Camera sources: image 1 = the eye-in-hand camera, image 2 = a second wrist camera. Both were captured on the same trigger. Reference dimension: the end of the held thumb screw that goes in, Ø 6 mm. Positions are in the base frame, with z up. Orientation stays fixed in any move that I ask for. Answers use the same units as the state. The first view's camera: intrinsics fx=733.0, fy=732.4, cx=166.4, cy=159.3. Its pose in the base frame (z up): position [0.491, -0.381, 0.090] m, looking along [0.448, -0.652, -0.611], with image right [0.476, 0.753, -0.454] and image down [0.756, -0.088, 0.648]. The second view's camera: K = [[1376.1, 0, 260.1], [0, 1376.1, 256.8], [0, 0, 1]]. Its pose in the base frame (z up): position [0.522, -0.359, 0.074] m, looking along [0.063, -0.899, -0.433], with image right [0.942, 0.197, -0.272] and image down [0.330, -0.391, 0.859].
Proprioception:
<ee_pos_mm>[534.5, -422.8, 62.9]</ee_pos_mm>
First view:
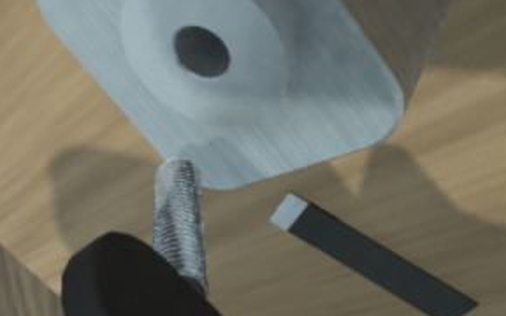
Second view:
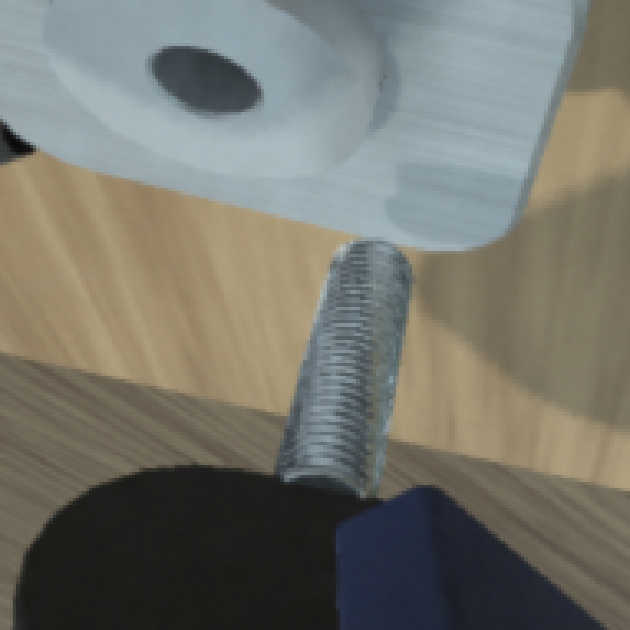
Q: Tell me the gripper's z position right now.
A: 62.9

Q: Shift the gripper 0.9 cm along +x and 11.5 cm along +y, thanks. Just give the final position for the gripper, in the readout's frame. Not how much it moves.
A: [543.5, -307.8, 62.9]

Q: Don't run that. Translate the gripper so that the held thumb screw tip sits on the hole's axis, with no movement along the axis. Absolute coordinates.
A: [519.6, -412.1, 62.9]
